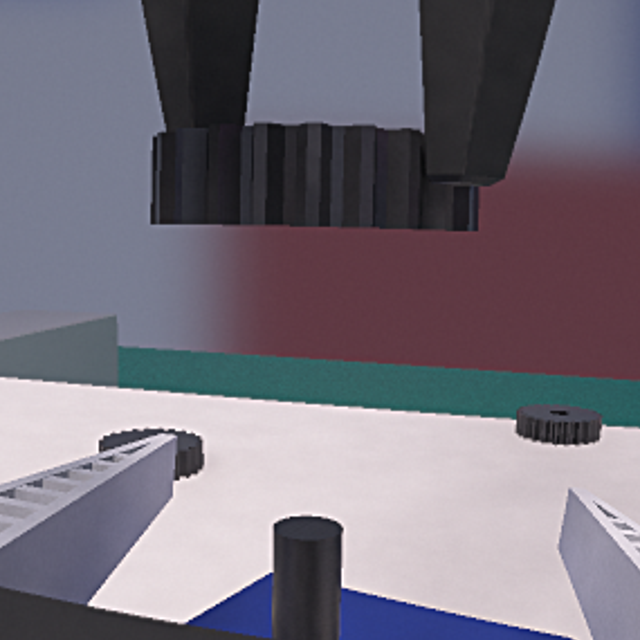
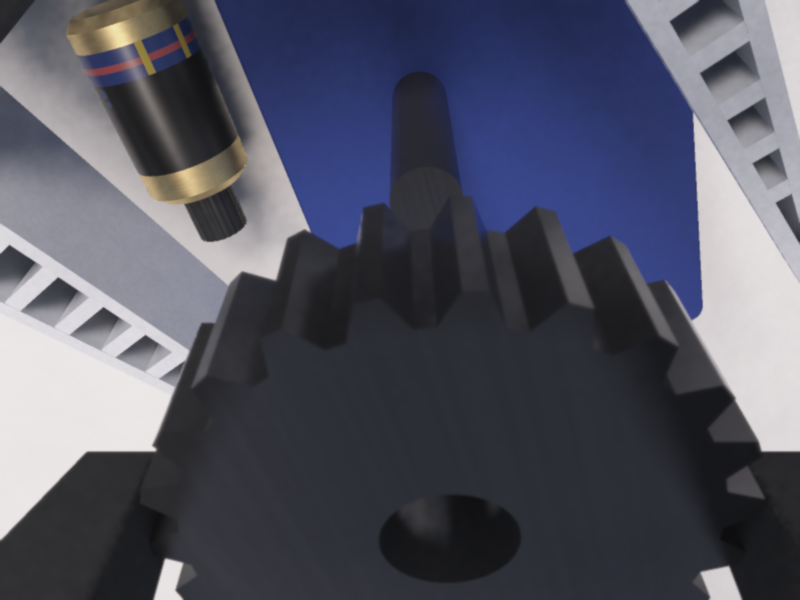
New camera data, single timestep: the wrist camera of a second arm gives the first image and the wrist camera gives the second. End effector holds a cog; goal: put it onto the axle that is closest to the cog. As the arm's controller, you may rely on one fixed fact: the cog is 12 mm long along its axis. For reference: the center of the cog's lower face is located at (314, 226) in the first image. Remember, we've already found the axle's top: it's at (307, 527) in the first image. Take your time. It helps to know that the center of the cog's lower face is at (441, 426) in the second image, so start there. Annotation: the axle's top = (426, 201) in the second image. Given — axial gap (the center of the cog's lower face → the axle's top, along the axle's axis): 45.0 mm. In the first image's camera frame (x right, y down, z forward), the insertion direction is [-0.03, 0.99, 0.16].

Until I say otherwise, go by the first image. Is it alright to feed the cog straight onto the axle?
Yes. It's lined up and straight, so push it straight on.
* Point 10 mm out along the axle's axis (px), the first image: (309, 464)
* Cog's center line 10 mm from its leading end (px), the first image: (316, 156)
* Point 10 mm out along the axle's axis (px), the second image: (428, 235)
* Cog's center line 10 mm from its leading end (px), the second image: (448, 517)
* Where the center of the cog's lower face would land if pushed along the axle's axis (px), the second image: (426, 201)
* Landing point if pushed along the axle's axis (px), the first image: (307, 527)
